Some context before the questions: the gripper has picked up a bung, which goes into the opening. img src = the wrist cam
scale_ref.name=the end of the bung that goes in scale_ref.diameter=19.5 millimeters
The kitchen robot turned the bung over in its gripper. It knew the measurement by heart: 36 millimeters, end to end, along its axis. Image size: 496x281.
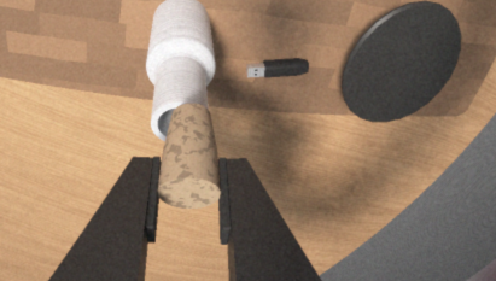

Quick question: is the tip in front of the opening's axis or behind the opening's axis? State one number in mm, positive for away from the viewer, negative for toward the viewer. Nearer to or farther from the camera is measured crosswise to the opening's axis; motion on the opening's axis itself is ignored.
-14.4
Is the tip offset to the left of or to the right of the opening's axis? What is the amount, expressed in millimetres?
right, 4.6 mm
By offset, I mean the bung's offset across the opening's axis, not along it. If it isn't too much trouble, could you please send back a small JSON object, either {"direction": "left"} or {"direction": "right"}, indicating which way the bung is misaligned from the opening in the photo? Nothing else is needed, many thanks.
{"direction": "right"}
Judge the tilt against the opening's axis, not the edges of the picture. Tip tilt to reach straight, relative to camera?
5.7° away from the camera.
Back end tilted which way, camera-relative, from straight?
Away from the camera.
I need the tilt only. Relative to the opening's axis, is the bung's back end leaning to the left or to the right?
left
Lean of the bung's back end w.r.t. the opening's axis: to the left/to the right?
left
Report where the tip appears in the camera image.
(191, 116)
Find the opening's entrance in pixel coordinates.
(180, 124)
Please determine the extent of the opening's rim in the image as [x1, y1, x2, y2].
[157, 107, 202, 140]
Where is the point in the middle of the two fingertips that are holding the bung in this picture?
(189, 166)
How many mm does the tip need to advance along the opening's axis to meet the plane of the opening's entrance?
10.7 mm
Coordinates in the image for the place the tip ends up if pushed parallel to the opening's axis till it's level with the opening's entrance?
(190, 99)
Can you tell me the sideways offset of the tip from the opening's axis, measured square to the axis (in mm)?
15.1 mm
